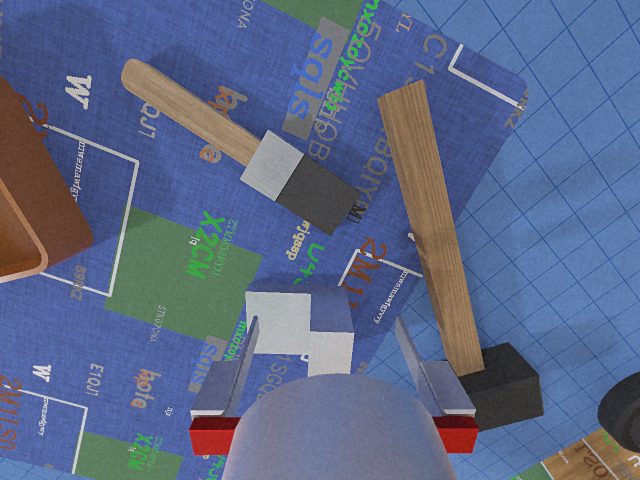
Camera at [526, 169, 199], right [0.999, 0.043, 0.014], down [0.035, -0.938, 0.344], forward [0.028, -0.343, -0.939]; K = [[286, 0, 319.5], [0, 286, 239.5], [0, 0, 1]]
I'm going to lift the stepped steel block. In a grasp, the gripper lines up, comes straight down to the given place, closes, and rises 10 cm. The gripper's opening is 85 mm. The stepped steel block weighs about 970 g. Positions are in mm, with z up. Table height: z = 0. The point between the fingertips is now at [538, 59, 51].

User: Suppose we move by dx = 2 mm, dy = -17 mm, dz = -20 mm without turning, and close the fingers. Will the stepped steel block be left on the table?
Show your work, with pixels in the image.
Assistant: Open fingertips: [267, 327] and [387, 327]
Their height above the table: 31 mm
Way in: clear.
The fingers overlap it by 26 mm from their tips.
Width at the pads: 27 mm
Once gripped, the pads press on it head-on.
Weight: about 970 g
Center of mass: [312, 333], 17 mm horizontally from the middle of where it's gripped
The pads can hold that.
Answer: No
